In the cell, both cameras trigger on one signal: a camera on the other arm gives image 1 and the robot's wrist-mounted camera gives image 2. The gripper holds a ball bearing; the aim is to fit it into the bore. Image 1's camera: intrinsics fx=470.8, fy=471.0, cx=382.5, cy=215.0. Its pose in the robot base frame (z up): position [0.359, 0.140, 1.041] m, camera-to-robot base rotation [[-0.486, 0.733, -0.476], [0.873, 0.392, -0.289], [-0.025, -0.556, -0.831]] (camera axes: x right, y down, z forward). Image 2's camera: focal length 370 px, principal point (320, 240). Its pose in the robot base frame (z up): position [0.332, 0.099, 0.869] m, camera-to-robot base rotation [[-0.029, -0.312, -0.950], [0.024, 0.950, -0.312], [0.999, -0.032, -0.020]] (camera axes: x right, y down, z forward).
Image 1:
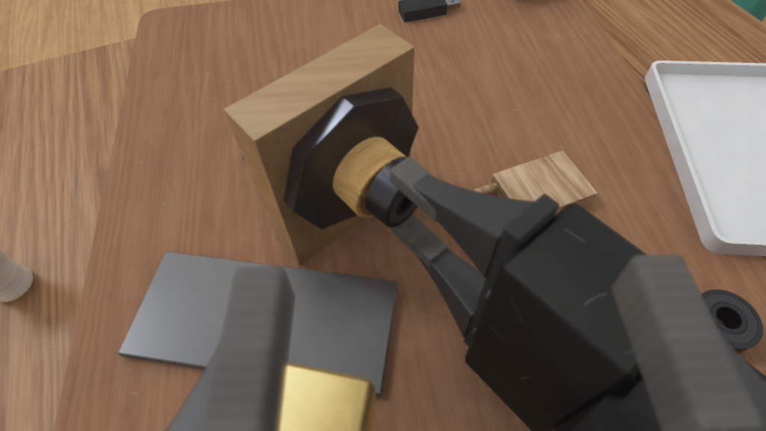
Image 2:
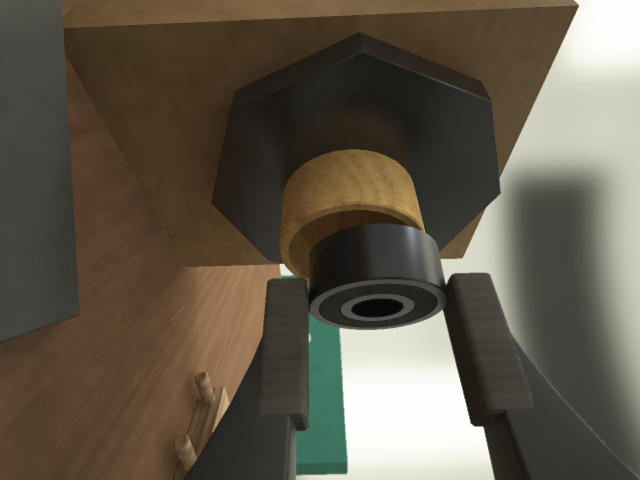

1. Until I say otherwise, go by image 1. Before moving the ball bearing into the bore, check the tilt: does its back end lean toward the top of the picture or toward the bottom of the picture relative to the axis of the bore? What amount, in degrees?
up, 6°
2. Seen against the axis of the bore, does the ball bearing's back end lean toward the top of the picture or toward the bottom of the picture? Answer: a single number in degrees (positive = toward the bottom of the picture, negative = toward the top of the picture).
-6
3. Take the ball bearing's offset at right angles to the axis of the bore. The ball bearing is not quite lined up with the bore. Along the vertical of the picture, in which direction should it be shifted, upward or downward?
Downward
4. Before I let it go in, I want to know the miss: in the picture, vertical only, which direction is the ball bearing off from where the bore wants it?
Up
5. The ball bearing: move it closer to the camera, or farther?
Farther
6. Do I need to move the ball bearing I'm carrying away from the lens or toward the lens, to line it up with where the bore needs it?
I need to move it away from the lens.
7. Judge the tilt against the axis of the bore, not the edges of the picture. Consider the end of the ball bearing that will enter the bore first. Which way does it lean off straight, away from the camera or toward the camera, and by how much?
Toward the camera, 3°
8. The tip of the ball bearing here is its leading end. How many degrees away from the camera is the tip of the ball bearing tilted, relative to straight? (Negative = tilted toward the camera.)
-3°
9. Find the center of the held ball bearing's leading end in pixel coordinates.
(388, 185)
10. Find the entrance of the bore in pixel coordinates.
(385, 189)
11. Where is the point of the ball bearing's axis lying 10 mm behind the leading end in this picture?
(405, 197)
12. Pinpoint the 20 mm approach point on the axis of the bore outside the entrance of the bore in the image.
(416, 217)
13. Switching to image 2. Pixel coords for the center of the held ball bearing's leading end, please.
(372, 259)
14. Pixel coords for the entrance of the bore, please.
(352, 253)
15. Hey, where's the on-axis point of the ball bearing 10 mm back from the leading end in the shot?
(376, 301)
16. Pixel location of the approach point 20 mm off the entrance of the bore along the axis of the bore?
(359, 336)
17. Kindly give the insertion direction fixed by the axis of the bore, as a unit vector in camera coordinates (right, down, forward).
[-0.01, -0.79, 0.62]
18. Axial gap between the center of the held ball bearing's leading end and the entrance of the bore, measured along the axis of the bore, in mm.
1.8 mm
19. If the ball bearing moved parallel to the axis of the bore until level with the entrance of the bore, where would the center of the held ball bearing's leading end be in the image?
(371, 253)
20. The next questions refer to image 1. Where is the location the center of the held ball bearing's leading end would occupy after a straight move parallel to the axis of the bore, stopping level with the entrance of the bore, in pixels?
(385, 183)
